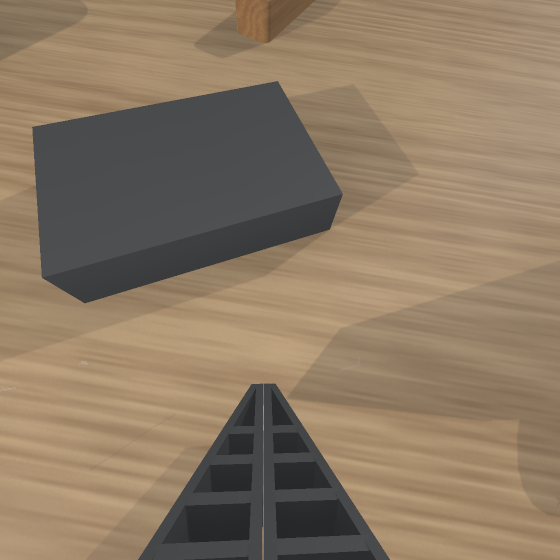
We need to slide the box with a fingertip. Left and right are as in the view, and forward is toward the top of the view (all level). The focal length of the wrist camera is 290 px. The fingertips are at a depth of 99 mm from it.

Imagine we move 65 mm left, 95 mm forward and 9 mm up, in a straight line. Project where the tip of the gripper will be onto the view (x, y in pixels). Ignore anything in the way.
[117, 165]

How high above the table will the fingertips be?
22 mm

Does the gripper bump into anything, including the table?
Yes.

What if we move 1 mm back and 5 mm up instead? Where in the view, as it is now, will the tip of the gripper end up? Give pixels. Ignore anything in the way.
[263, 406]
